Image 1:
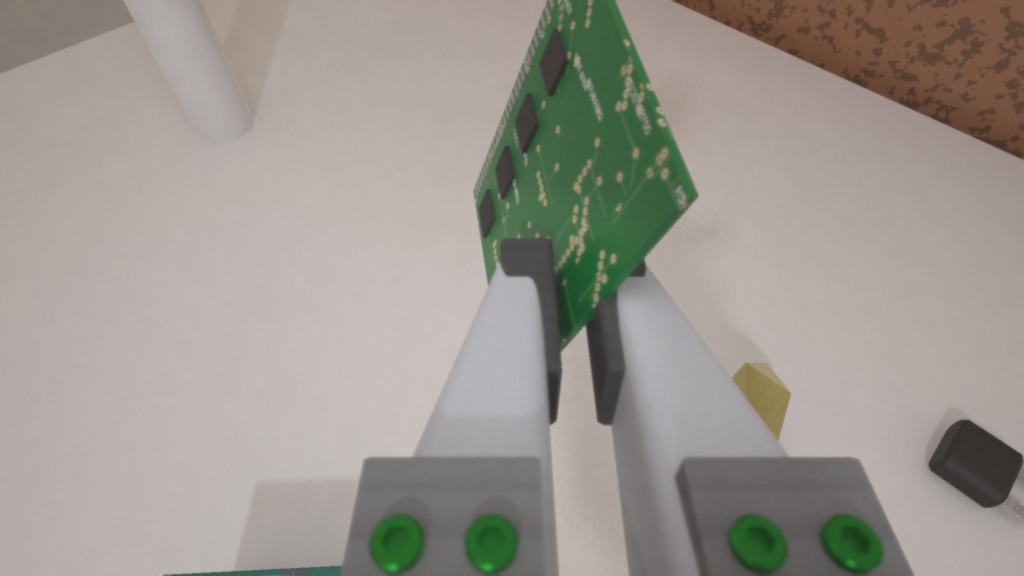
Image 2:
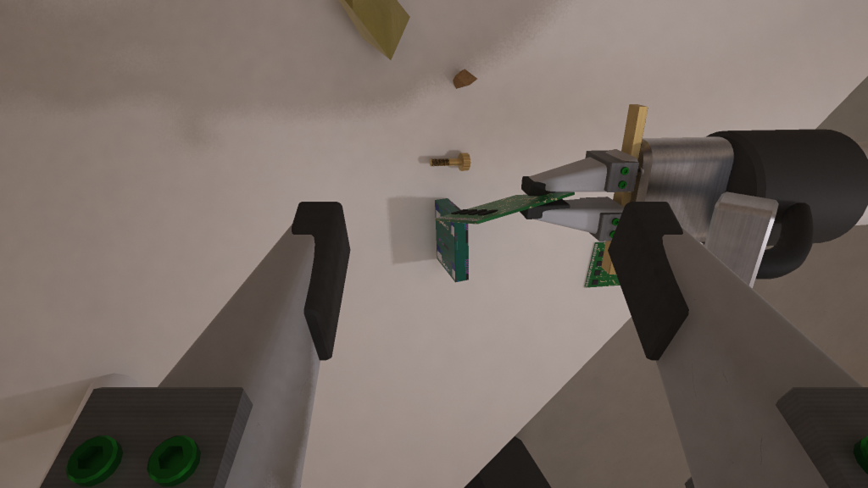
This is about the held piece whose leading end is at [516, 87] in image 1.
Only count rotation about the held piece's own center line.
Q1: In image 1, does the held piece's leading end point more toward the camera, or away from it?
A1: away

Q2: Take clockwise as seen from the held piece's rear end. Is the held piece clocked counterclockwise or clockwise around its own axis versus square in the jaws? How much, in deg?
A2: 19° clockwise
